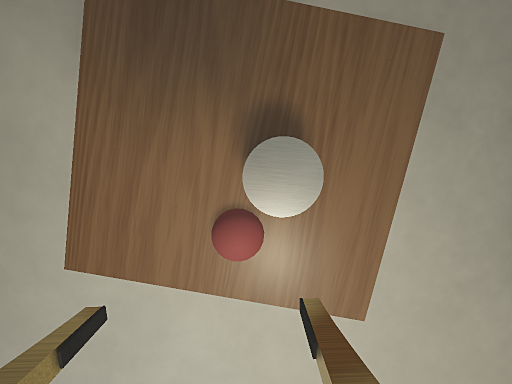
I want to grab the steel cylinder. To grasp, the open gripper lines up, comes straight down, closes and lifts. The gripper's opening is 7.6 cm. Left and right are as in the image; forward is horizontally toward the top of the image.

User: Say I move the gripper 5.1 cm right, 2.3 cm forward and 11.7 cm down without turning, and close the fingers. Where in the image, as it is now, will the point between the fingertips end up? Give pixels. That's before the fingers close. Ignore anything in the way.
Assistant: [290, 198]

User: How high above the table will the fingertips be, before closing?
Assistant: 2.4 cm

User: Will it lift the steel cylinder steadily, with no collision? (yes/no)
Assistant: no
